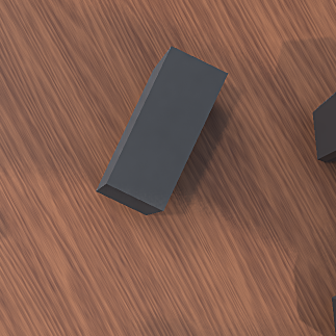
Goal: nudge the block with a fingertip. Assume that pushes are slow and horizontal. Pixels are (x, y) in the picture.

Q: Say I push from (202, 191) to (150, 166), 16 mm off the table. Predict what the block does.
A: It slides, and turns clockwise by about 30° (seen from above).

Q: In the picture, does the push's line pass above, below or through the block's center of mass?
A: Below it

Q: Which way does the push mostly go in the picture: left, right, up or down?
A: left
